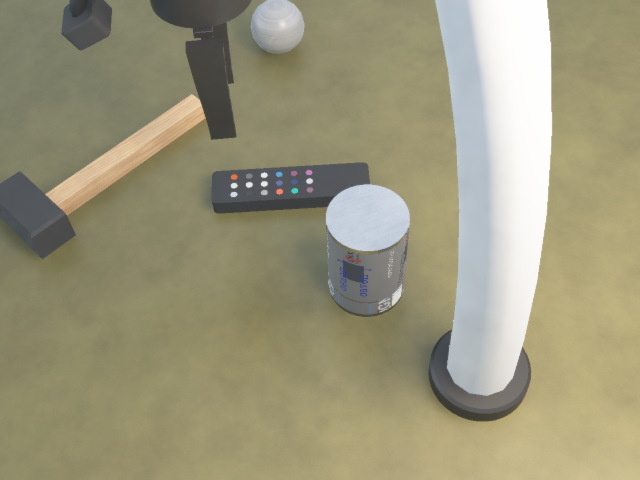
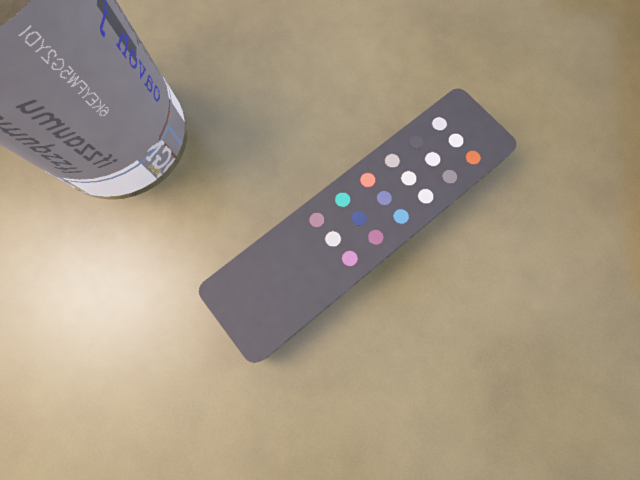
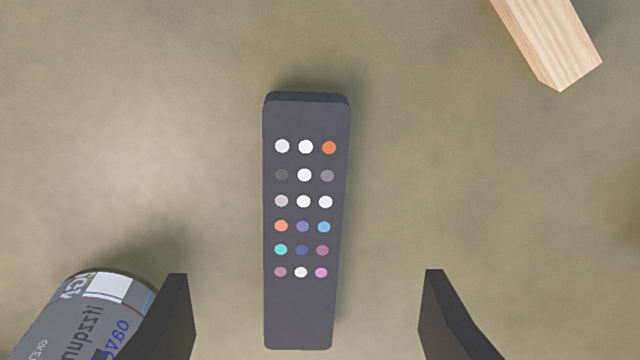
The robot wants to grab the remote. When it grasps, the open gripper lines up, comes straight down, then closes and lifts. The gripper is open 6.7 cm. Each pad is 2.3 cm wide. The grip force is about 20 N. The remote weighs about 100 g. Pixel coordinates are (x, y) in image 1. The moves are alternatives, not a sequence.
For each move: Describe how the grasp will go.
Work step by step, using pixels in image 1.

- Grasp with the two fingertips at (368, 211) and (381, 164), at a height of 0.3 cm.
Way in: clear.
The fingers overlap it by 1.4 cm from their tips.
They meet a corner or a slope.
That's too steep for friction to hold.
Answer: It slips out as the fingers close.

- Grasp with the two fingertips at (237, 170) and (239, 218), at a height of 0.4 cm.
Way in: clear.
The fingers overlap it by 1.4 cm from their tips.
Width at the pads: 4.5 cm
Once gripped, the pads press on it head-on.
Weight: about 100 g
Center of mass: (291, 187), 5.7 cm horizontally from the middle of where it's gripped
The pads can hold that.
Answer: It's held firmly, and lifts cleanly.
